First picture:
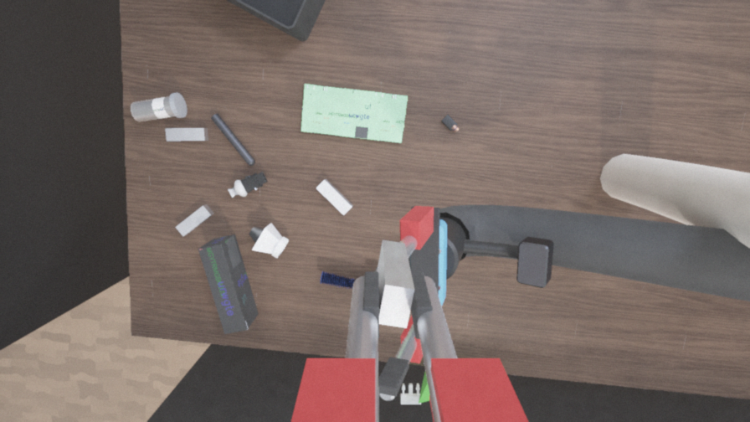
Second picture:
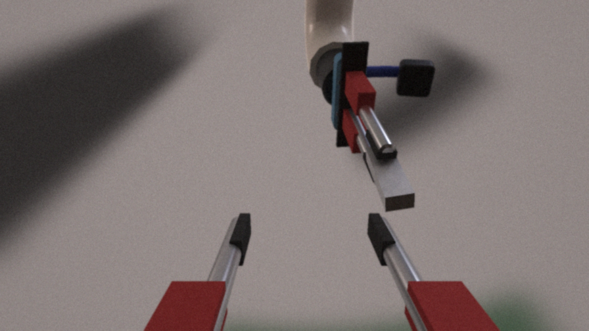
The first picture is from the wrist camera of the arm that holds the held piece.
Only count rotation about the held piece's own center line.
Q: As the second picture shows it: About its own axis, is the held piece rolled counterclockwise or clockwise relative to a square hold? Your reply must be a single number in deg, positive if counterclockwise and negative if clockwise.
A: 10
